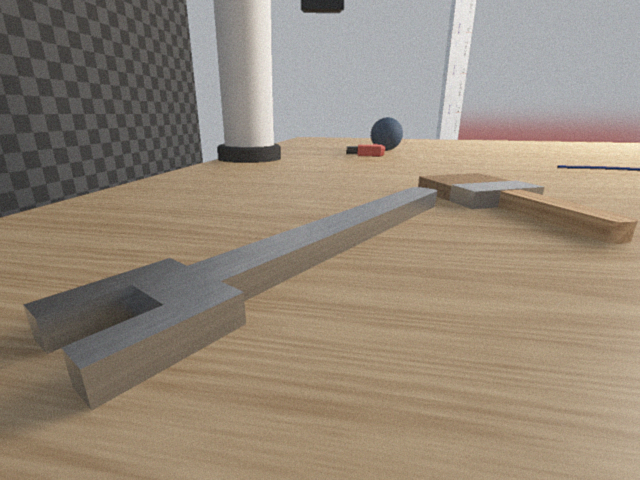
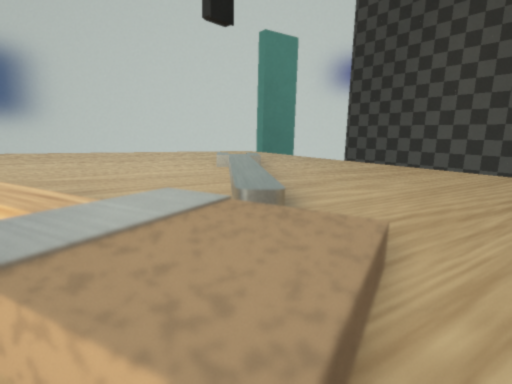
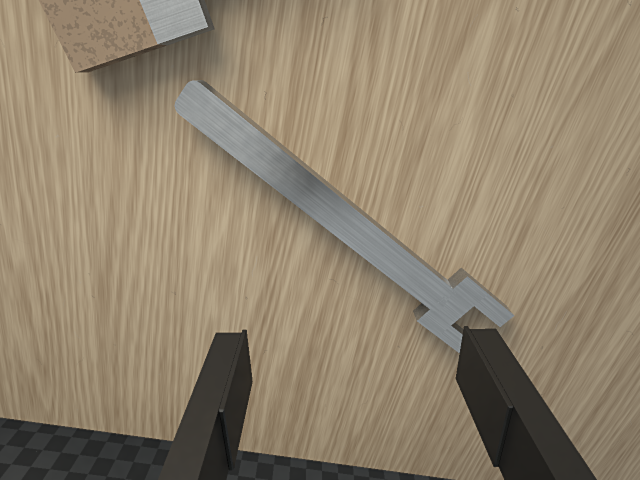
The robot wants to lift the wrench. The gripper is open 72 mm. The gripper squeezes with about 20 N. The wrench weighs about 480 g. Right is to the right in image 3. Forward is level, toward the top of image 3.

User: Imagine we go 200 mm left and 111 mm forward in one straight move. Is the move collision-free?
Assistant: Yes.
